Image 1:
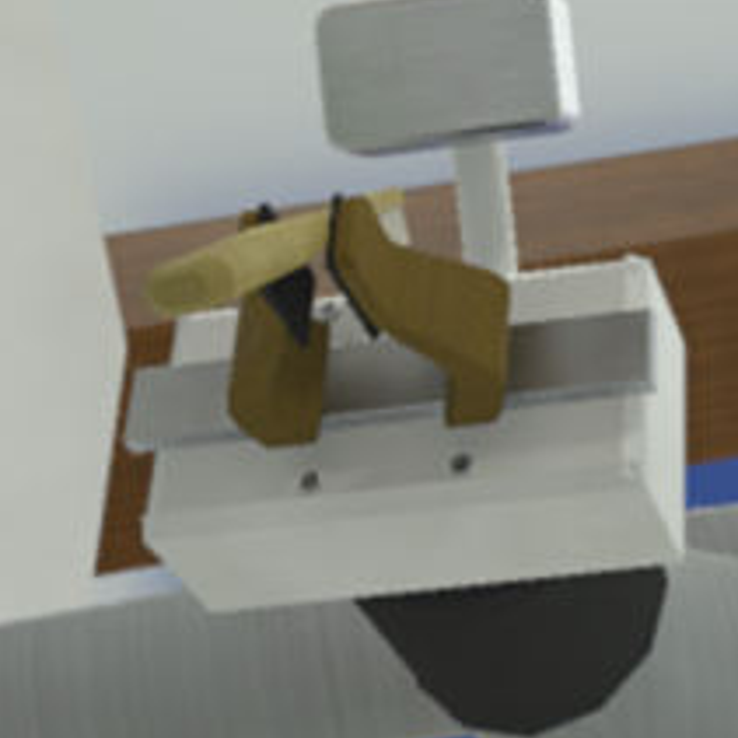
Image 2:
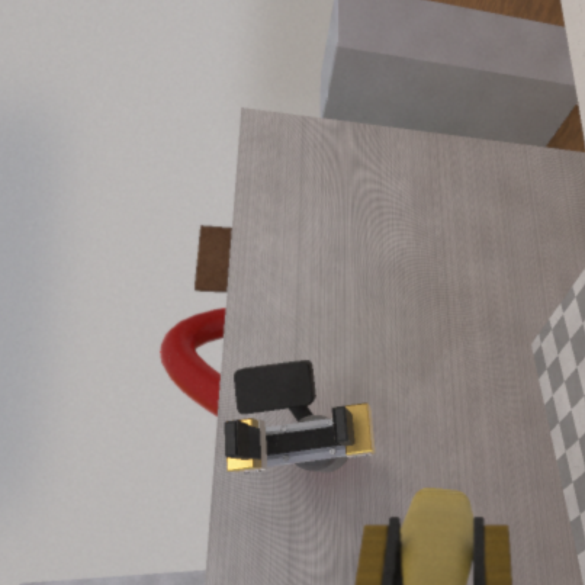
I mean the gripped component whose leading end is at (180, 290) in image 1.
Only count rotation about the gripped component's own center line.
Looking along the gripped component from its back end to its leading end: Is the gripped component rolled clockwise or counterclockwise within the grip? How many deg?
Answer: Clockwise, 5°
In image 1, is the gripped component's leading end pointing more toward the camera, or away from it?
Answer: Toward
